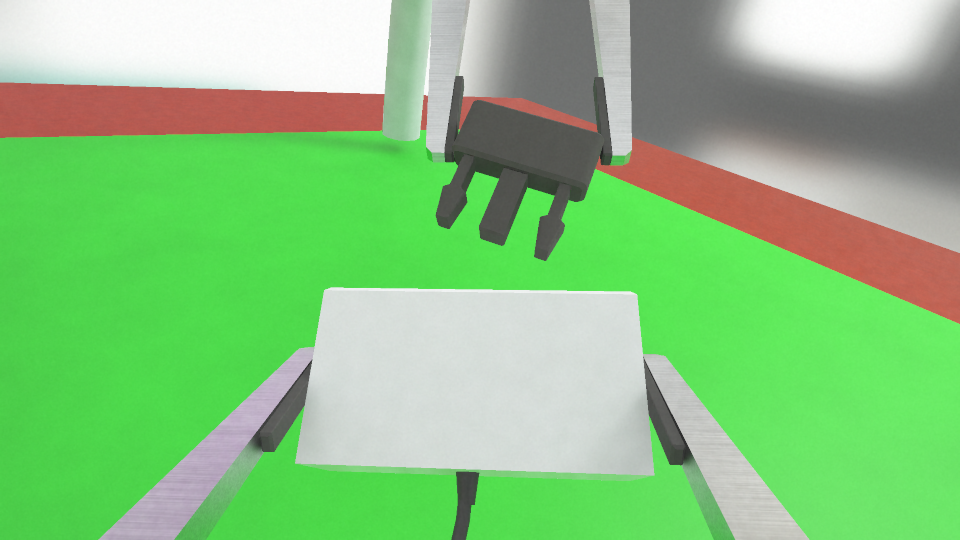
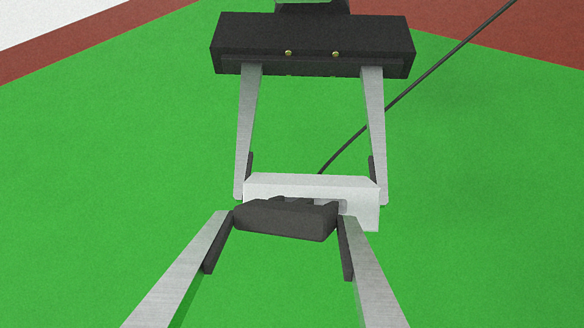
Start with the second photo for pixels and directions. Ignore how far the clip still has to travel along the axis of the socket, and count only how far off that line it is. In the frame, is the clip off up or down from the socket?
up

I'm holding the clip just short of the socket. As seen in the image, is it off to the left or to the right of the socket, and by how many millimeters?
To the left, 3.4 mm

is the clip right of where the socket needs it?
no

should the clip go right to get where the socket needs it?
yes

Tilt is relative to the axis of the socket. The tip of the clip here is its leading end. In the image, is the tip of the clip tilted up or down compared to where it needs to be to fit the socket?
down

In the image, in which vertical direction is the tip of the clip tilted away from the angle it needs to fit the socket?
Down

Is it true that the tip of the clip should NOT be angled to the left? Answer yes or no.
no

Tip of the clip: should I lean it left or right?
Left.

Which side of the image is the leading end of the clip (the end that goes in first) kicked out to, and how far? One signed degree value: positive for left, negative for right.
-19°
